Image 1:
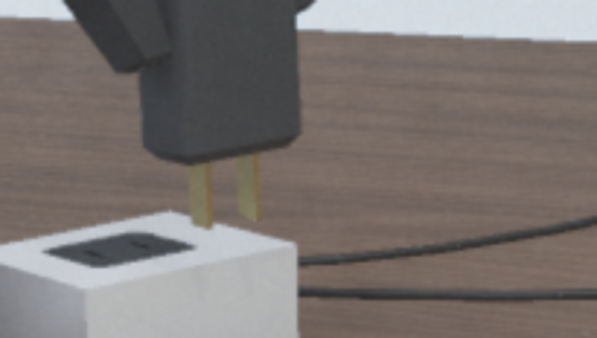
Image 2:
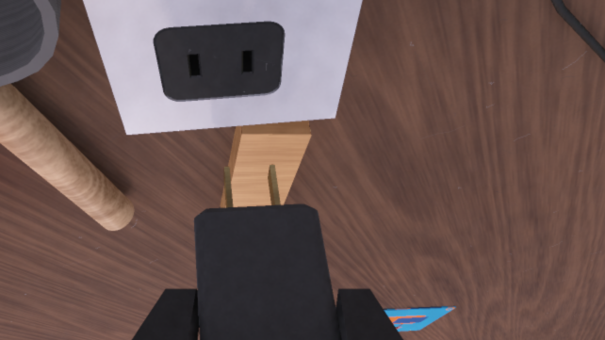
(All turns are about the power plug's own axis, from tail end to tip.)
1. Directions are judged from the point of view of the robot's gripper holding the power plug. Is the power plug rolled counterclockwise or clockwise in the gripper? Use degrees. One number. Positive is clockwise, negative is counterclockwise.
5
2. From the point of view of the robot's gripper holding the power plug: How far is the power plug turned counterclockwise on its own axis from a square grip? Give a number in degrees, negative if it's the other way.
-5
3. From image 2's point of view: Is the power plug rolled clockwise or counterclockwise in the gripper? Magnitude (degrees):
Clockwise, 5 degrees
